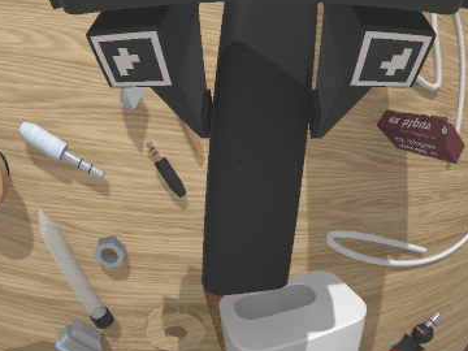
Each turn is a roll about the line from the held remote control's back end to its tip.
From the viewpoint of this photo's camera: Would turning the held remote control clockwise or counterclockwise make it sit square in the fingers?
clockwise
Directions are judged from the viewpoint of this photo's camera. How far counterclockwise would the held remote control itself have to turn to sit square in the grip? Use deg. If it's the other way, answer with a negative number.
-21
